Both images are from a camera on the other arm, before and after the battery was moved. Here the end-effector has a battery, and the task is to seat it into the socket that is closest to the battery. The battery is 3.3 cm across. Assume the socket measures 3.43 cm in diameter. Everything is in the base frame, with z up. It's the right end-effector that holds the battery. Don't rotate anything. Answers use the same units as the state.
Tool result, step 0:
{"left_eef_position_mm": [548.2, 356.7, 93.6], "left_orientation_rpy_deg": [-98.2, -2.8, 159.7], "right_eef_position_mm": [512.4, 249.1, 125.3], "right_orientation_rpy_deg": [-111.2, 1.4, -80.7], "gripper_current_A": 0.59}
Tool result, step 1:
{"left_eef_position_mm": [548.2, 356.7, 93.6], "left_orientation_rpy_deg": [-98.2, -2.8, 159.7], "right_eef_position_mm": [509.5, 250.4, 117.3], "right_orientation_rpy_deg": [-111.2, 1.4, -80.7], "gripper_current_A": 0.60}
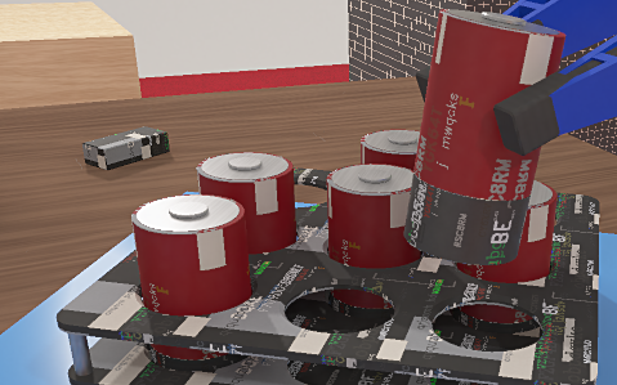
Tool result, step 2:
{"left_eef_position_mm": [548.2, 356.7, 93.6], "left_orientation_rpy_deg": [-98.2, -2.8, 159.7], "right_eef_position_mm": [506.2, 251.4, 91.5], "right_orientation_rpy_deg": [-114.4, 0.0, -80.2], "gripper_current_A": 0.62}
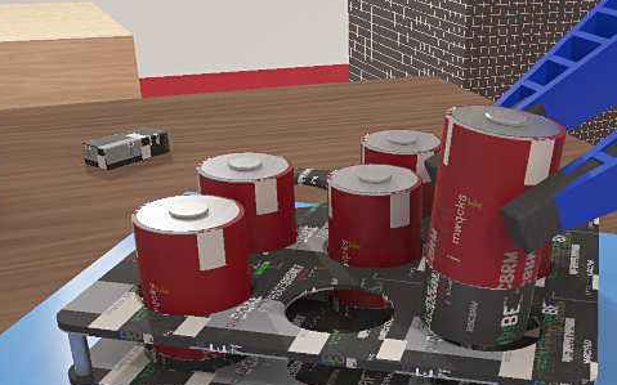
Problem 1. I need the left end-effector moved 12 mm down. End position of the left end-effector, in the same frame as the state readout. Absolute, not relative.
[548.2, 356.7, 81.6]

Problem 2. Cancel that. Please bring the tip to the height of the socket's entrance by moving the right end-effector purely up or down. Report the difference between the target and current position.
[0.0, 0.0, -1.6]
